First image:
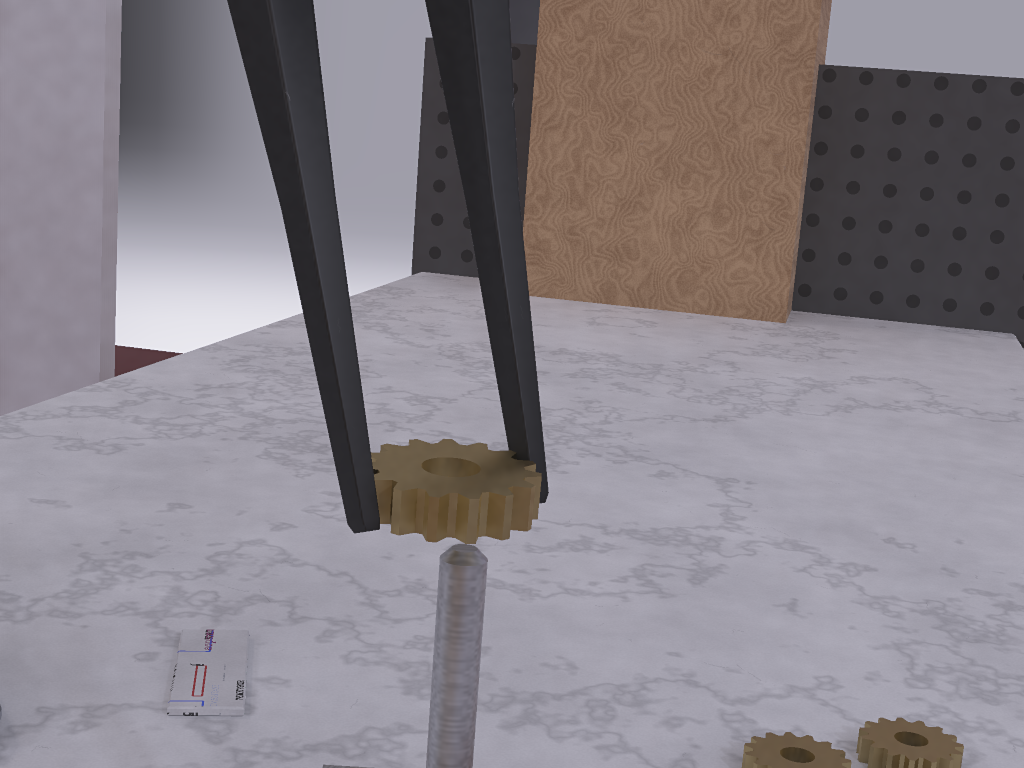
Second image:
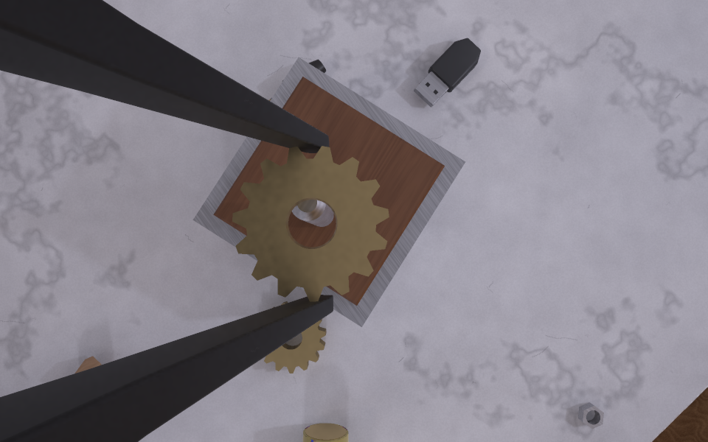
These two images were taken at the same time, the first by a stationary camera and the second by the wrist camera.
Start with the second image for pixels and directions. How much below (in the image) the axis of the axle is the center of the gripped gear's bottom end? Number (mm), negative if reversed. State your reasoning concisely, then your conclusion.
Leading end at (312, 223), axle at (307, 202)
Gap along the axis ≈ 8.5 mm
Pushed straight on, it lands at (315, 224)
Its miss has a component of 22.2 px down in the image
Scale that way ≈ 4.08 px/mm
Offset = 22.2 / 4.08 = 5.4 mm
Answer: 5.4
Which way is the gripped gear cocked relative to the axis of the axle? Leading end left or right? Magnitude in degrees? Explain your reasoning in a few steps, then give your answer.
Leading end at (312, 223)
10 mm back along its center line: (311, 223)
If it were straight, that would be at (308, 221)
The difference has a component of 3.2 px right
At about 4.86 px/mm, that's 3.2 / 4.86 = 0.7 mm
Its tail end leans asin(0.7 / 10) = 4° that way, so its leading end points left
Answer: left, 4°
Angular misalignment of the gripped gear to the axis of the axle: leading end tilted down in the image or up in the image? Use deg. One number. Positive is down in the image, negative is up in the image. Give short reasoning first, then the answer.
Leading end at (312, 223)
10 mm back along its center line: (311, 223)
If it were straight, that would be at (308, 221)
The difference has a component of 1.5 px down in the image
At about 4.85 px/mm, that's 1.5 / 4.85 = 0.3 mm
Its tail end leans asin(0.3 / 10) = 2° that way, so its leading end points up in the image
Answer: -2
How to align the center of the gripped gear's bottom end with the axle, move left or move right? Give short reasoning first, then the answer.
Leading end at (312, 223), axle at (307, 202)
Gap along the axis ≈ 8.5 mm
Pushed straight on, it lands at (315, 224)
Its miss has a component of 8.1 px right
Scale that way ≈ 4.09 px/mm
Offset = 8.1 / 4.09 = 2.0 mm
Answer: left
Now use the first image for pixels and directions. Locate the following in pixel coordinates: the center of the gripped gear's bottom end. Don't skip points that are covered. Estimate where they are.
(447, 509)
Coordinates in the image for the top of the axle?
(464, 548)
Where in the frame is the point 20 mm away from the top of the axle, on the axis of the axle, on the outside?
(471, 443)
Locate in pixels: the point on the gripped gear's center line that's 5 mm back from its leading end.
(449, 483)
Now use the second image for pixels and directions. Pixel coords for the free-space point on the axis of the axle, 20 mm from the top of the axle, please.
(298, 194)
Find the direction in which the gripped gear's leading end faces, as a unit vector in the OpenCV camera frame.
[-0.07, 0.01, 1.00]
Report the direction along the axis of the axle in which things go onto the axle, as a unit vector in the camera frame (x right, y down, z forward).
[-0.01, 0.04, 1.00]
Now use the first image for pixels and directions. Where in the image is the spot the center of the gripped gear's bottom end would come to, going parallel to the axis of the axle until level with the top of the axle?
(444, 554)
